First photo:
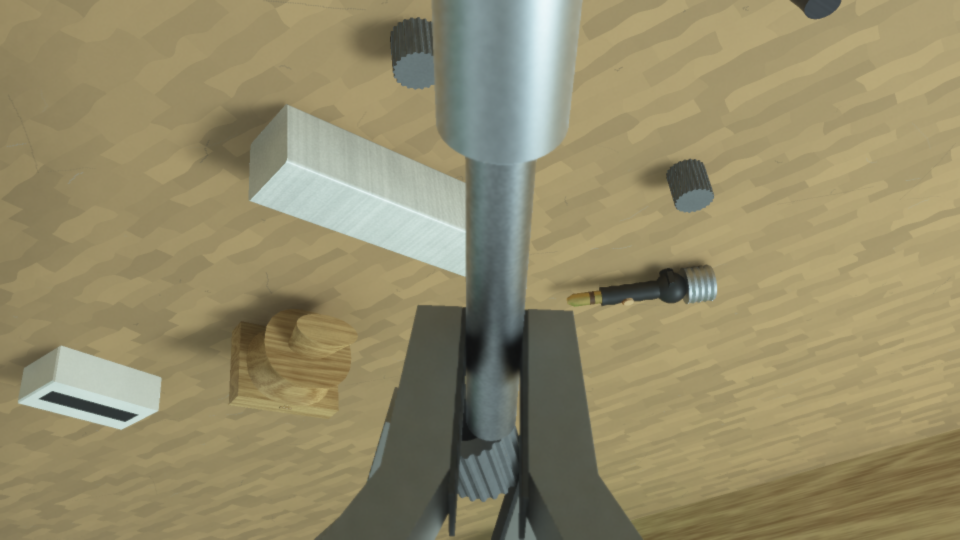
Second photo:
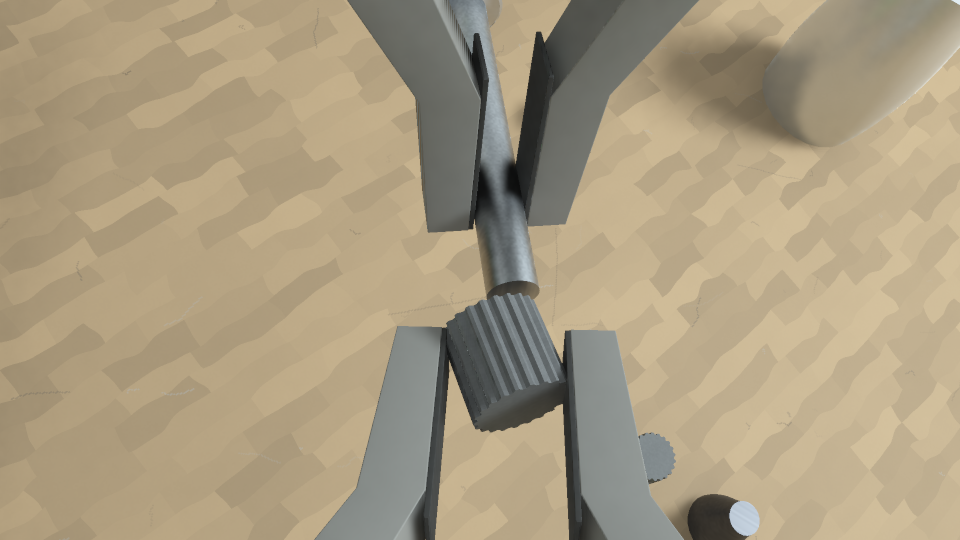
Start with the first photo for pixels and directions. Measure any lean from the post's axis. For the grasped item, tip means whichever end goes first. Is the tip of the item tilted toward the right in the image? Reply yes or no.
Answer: no

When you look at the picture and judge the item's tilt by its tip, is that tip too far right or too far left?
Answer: The tip is too far left.

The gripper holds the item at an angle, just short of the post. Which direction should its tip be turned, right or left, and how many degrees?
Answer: Right, 12 degrees

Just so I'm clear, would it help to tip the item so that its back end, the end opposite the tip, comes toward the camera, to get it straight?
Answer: No

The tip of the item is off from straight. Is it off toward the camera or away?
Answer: away

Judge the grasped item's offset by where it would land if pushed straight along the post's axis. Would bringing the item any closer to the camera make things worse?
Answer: No

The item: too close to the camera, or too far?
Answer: Too far

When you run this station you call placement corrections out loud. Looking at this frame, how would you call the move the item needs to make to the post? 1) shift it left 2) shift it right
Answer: 2

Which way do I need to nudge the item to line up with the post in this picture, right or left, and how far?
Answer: Right, 4.2 mm

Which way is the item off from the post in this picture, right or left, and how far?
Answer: Left, 4.2 mm
